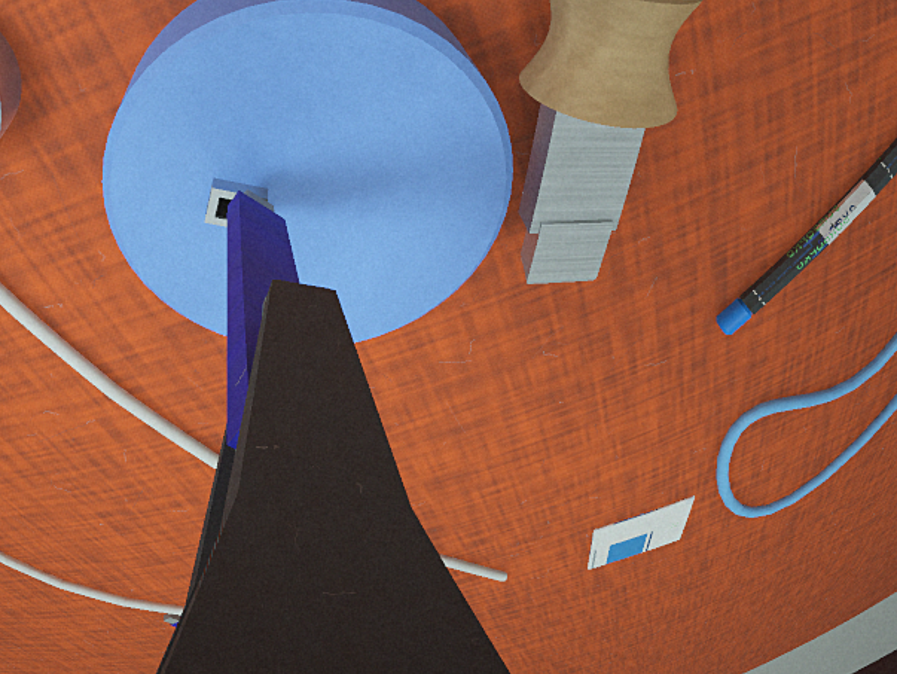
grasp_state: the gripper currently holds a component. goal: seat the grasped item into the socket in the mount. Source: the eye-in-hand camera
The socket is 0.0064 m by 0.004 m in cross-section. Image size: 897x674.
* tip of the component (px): [255, 203]
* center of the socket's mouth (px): [235, 211]
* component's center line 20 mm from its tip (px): [259, 244]
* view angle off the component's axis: 18°
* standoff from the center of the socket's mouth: 0.8 mm
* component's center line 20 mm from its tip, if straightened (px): [253, 275]
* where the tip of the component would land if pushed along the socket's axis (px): [255, 201]
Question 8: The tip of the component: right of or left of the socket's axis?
right
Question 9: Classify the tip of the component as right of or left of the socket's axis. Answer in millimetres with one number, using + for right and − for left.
3.4
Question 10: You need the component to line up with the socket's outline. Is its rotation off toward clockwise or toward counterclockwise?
It's off toward clockwise.
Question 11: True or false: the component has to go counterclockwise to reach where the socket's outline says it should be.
True.
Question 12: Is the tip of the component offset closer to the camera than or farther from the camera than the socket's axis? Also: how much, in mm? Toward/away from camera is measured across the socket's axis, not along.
2.3 mm closer
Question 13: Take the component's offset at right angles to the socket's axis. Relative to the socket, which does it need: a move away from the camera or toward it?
away
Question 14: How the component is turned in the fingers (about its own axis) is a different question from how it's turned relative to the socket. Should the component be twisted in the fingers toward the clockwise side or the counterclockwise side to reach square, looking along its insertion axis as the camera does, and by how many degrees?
the counterclockwise side, 21 degrees
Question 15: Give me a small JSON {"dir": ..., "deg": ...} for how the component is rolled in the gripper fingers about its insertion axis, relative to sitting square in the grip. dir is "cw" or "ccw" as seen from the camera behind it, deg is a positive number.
{"dir": "cw", "deg": 21}
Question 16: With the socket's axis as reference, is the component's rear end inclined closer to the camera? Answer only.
yes
